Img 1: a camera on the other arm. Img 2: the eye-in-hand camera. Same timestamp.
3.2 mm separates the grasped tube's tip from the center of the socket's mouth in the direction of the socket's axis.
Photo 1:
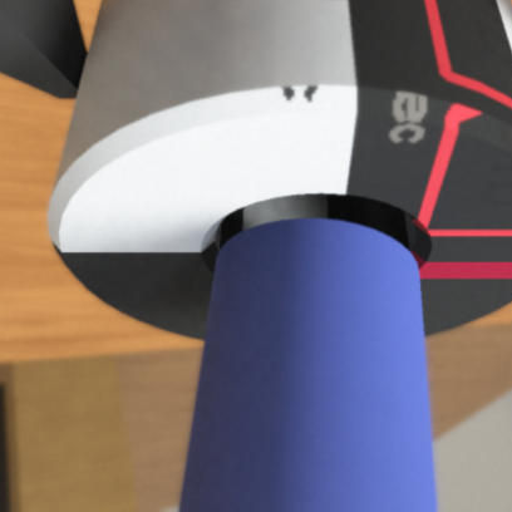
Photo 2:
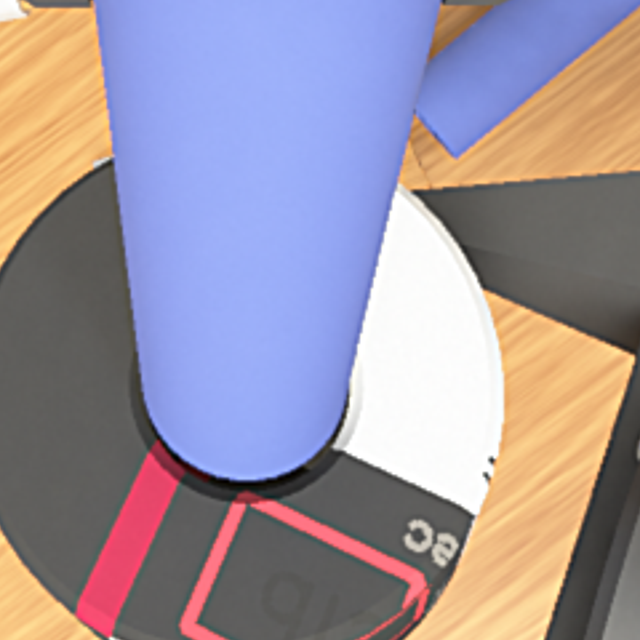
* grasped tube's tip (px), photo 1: (316, 273)
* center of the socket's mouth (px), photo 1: (315, 253)
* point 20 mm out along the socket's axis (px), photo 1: (321, 396)
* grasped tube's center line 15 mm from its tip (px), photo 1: (312, 379)
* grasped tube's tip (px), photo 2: (244, 373)
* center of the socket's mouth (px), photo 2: (245, 380)
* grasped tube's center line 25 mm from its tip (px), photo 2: (247, 311)
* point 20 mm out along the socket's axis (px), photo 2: (236, 338)
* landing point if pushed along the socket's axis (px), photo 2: (245, 380)
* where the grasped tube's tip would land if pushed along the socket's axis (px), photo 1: (315, 253)
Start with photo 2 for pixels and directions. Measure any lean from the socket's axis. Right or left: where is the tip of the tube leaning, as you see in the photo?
left
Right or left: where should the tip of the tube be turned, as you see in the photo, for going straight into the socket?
right
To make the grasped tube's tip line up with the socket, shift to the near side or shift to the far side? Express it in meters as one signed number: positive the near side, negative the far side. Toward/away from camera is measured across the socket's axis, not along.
0.0000
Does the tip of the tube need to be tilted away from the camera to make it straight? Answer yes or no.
yes
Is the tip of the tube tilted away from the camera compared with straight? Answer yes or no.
no
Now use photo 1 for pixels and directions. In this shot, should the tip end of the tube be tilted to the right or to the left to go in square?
It should be tilted to the left.
